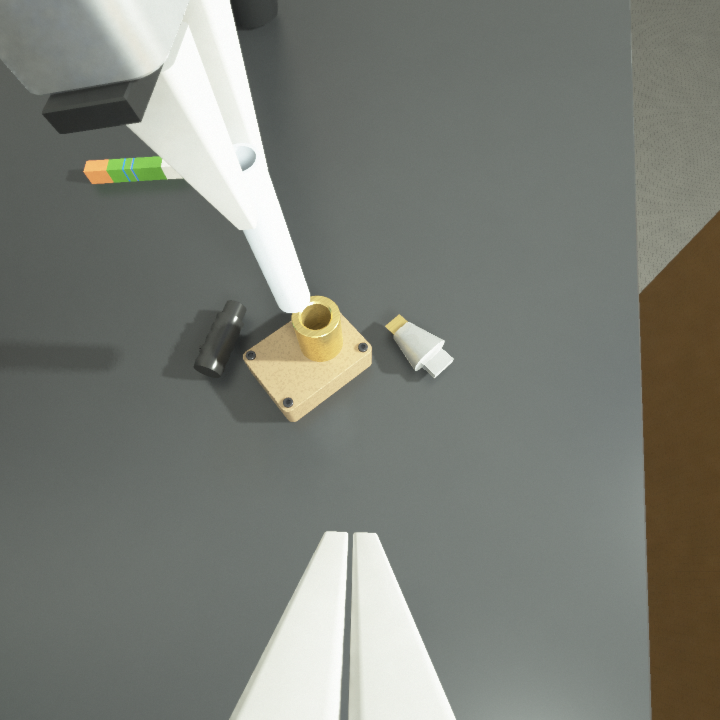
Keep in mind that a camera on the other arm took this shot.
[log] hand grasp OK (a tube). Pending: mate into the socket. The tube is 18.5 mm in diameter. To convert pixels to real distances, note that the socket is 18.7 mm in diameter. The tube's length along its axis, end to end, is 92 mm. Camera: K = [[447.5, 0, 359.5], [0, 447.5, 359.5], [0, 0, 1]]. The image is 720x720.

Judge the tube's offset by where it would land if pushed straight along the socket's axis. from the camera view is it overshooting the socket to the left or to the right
to the left

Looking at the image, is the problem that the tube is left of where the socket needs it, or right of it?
It's left of it.

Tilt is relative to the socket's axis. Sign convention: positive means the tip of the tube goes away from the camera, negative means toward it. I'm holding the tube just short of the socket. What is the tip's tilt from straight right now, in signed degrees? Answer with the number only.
-2

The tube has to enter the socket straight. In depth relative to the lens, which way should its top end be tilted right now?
Toward the lens

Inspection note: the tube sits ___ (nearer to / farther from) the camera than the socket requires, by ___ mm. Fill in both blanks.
Nearer to, 4 mm

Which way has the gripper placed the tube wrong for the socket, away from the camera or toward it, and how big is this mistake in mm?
Toward the camera, 4 mm.

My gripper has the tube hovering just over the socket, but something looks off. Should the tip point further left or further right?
Further left.

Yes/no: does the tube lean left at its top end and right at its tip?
yes

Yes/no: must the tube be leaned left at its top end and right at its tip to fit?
no
